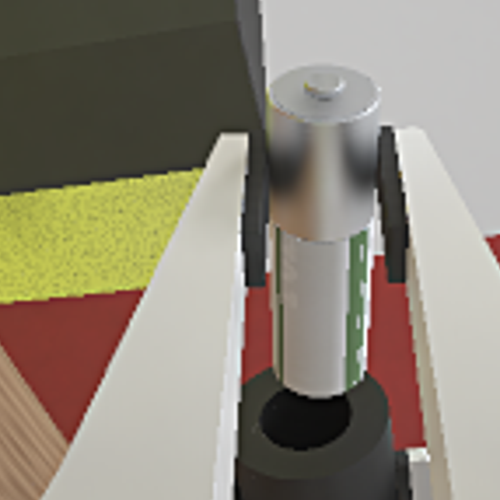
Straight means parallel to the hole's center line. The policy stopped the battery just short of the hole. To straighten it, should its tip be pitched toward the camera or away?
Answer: Its tip should be pitched toward the camera.

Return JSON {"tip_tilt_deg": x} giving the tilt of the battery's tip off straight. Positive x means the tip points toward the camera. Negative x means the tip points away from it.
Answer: {"tip_tilt_deg": -3}

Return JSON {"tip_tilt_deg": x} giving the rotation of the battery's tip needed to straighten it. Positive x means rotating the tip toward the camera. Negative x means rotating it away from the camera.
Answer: {"tip_tilt_deg": 3}

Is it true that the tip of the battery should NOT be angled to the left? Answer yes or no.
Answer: yes

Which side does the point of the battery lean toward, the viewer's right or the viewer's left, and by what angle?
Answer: The viewer's left, 7°

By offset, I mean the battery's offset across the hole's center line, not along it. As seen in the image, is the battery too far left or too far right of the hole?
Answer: Too far right

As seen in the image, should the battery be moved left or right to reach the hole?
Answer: Left
